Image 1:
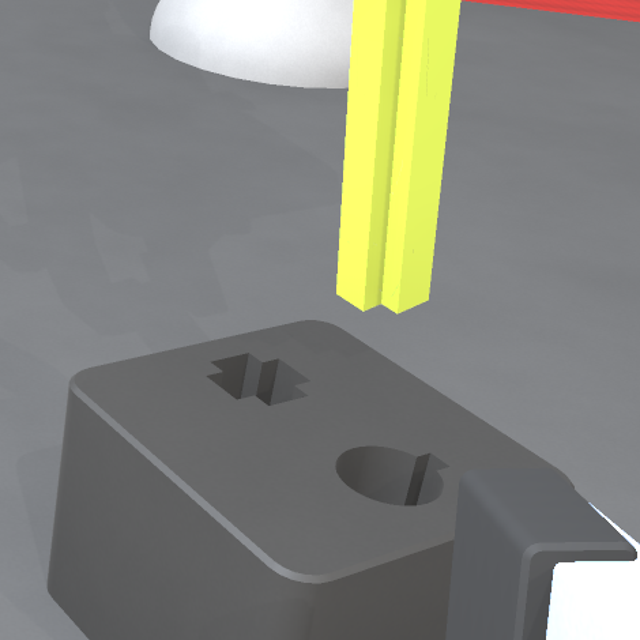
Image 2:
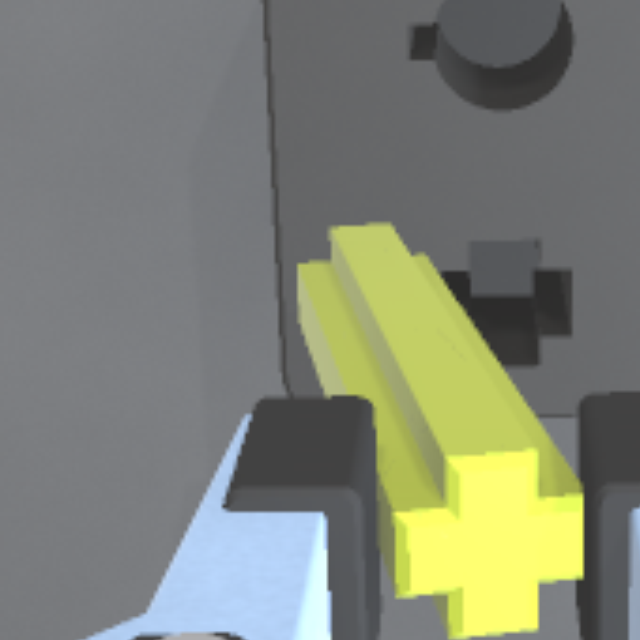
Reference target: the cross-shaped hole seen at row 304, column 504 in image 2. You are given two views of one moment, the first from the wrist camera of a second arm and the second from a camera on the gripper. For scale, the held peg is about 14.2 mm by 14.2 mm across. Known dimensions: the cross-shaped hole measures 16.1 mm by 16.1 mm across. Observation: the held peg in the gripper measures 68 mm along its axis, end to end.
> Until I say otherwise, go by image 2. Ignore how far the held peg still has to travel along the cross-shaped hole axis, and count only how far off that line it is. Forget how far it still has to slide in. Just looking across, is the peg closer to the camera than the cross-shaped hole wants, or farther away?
closer
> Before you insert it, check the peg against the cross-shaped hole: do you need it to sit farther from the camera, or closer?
Farther
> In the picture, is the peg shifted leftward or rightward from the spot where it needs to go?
It's shifted leftward.
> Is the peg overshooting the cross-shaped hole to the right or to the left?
left
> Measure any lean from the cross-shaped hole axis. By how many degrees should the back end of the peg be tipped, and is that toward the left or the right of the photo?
11°, toward the left.
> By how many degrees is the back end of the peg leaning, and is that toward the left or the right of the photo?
11°, toward the right.
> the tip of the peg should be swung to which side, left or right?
right
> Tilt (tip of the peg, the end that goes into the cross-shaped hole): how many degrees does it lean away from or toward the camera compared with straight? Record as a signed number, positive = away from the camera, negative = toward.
2°
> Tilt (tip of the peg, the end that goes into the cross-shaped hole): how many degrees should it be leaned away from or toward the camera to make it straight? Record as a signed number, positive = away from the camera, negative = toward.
-2°
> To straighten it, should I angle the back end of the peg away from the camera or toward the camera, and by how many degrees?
Away from the camera, 2 degrees
